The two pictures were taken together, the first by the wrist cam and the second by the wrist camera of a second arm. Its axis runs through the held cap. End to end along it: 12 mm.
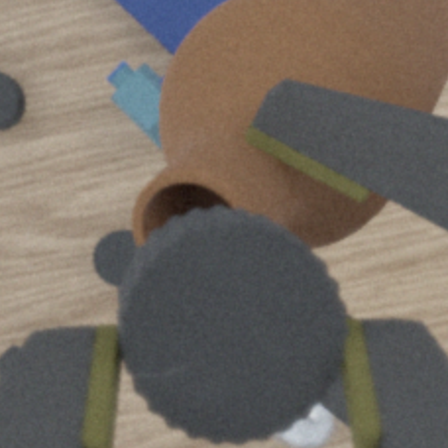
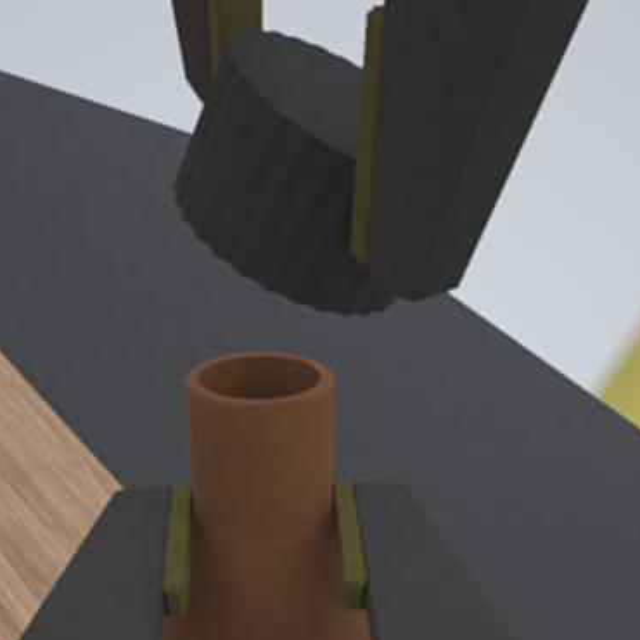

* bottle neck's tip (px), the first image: (192, 233)
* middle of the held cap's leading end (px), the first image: (221, 309)
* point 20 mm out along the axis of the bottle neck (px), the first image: (126, 310)
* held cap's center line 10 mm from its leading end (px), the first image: (234, 332)
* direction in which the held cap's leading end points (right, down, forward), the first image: [-0.21, -0.28, 0.94]
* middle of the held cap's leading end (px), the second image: (290, 235)
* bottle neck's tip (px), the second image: (259, 376)
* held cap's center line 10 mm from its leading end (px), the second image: (344, 126)
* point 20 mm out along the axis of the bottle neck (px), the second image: (254, 164)
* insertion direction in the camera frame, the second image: [-0.01, 0.87, 0.50]
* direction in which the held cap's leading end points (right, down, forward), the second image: [-0.44, 0.64, 0.63]
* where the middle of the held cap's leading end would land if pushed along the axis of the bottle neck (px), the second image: (292, 405)
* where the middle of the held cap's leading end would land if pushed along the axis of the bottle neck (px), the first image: (262, 249)
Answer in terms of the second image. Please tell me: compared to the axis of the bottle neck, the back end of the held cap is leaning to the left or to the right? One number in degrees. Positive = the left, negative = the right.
-24.5
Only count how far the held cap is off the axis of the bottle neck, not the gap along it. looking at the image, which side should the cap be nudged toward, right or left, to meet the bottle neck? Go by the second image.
left
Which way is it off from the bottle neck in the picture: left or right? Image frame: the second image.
Right
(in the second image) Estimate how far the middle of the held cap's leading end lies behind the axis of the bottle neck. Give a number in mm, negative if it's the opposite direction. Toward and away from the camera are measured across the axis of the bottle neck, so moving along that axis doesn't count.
-8
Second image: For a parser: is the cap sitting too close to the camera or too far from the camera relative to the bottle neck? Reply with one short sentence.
It is too close to the camera.
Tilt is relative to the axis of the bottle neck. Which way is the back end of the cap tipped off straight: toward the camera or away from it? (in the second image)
The back end is tipped toward the camera.
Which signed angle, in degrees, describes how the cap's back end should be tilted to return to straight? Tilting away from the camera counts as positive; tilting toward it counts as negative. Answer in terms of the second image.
+16.0°
